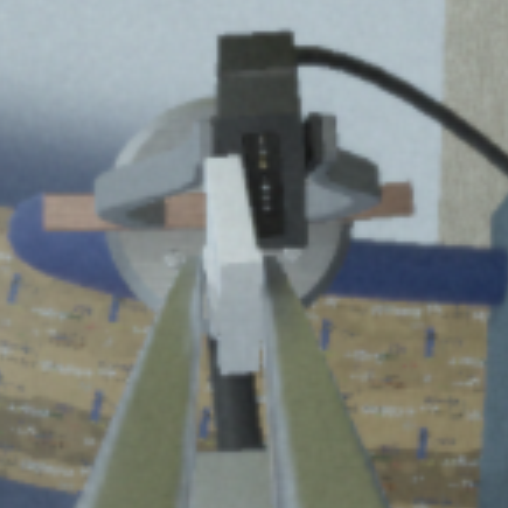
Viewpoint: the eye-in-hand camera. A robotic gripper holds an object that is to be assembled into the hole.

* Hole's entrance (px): [265, 187]
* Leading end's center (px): [223, 213]
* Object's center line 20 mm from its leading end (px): [238, 310]
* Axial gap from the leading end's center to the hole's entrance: 12.2 mm
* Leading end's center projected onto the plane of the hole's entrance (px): [223, 161]

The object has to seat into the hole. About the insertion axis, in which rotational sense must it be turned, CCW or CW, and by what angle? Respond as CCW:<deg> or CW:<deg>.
CCW:4.4

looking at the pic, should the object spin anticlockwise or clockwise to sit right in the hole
anticlockwise

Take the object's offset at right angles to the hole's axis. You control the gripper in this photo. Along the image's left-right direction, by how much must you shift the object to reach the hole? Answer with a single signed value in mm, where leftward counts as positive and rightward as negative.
-7.1 mm

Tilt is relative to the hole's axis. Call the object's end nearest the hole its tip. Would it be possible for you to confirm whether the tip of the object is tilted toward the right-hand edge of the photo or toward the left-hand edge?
It is tilted toward the left-hand edge.

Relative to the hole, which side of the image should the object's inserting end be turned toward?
Right

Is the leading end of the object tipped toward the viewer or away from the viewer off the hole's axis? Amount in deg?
Away, 0.6°

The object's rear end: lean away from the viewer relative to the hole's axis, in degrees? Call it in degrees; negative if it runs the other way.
-0.6

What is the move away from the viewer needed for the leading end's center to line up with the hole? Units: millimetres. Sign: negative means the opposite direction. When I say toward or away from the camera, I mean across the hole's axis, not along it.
7.1

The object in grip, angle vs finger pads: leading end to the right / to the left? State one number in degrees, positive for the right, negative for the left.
-6.4
